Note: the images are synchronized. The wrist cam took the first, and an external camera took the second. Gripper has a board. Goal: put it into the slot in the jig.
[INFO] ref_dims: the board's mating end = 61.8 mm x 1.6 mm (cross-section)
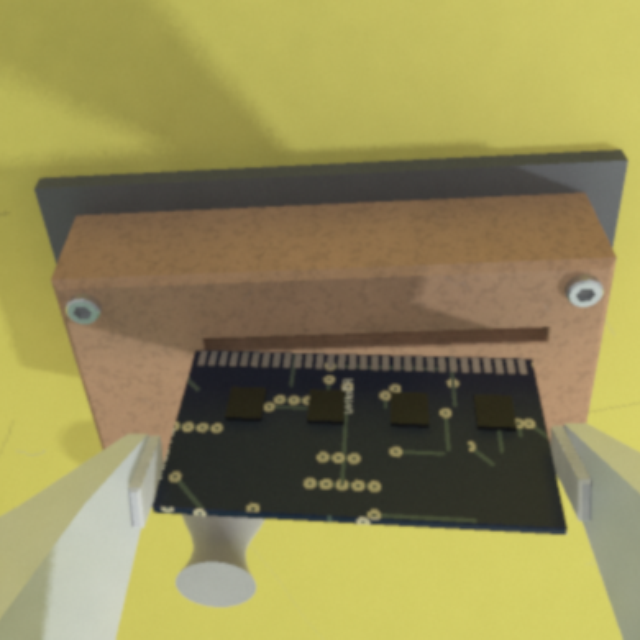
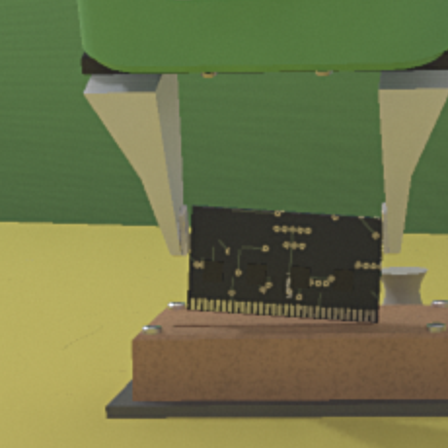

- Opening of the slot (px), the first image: (373, 340)
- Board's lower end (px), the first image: (359, 356)
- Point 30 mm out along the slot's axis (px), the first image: (385, 482)
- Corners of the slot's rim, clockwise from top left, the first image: (202, 339), (549, 327), (547, 342), (205, 353)
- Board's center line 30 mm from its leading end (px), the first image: (353, 497)
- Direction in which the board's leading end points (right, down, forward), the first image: [0.12, -0.51, 0.85]
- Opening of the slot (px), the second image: (273, 325)
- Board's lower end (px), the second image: (282, 316)
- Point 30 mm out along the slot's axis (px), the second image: (271, 231)
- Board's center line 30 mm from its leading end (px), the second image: (287, 224)
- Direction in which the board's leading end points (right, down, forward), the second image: [-0.06, 1.00, 0.08]
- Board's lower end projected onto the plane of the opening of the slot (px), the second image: (282, 324)
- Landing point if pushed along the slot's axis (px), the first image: (358, 346)
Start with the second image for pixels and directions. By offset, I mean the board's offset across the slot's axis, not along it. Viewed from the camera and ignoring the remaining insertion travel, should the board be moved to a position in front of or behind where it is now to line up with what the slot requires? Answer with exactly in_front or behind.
in_front
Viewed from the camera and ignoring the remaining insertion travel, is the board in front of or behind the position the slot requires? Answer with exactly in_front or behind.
behind
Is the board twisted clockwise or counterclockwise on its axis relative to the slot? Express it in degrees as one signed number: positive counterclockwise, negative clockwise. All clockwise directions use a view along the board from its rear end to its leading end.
0
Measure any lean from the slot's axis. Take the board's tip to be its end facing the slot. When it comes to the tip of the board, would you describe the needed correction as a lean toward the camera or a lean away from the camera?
Toward
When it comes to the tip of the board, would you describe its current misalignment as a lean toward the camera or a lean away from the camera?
Away
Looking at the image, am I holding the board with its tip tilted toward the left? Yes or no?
Yes
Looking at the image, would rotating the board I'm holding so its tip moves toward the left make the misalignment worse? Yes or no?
Yes
